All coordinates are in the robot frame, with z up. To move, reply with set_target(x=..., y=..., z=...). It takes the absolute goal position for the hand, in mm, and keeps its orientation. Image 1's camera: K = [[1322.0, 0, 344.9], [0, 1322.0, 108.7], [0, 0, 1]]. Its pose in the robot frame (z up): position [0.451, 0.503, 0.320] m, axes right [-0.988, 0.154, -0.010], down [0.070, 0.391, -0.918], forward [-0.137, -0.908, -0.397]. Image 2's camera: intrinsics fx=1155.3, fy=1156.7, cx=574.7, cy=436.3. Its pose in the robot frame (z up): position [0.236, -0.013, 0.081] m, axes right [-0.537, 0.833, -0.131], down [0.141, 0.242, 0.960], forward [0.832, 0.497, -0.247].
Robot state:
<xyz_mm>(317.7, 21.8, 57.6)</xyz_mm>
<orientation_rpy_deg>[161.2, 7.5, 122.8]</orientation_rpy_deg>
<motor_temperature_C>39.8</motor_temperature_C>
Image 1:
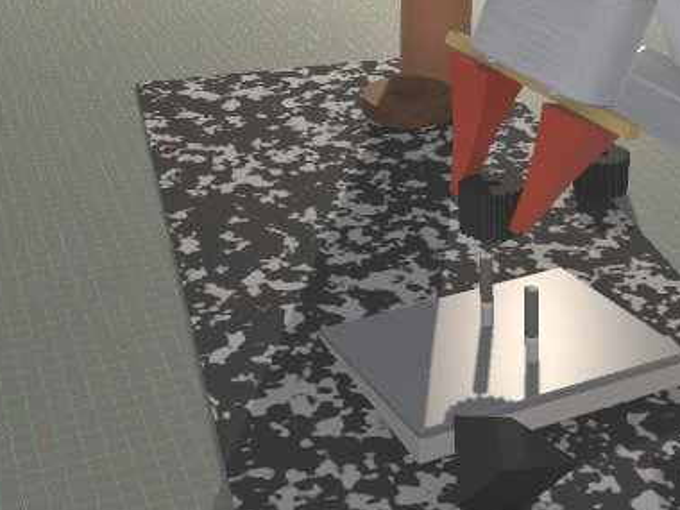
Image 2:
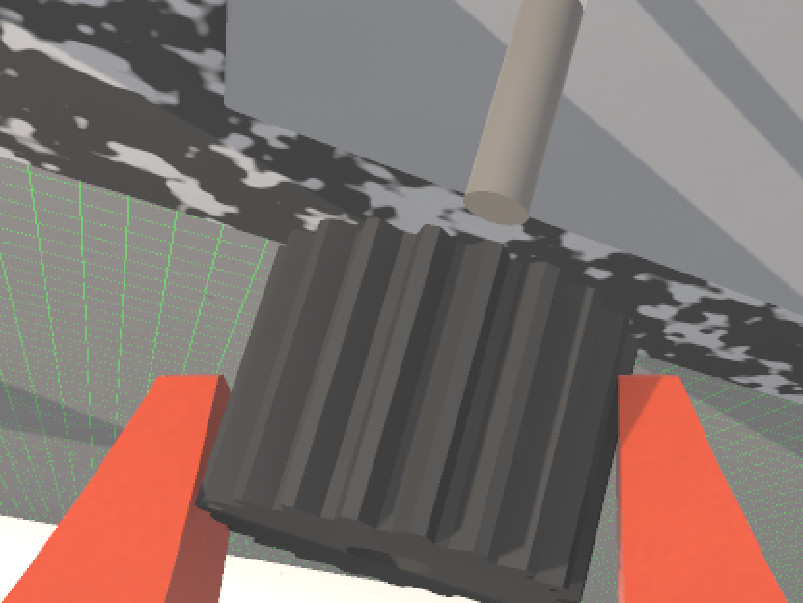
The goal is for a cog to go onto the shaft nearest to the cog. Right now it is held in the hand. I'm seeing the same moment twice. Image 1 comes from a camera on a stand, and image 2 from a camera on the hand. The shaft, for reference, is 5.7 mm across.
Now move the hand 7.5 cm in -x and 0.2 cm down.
set_target(x=242.7, y=21.8, z=55.6)
